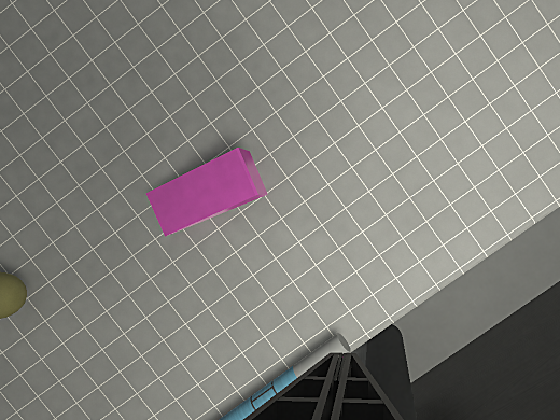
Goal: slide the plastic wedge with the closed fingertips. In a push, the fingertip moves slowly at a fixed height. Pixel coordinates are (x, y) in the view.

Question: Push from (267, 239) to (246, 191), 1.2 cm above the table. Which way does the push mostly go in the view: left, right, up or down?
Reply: up

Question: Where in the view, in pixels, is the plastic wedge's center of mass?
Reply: (216, 188)

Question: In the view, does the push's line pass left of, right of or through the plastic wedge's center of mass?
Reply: Right of it

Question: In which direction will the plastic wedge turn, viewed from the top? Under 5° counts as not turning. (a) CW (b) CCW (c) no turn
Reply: b
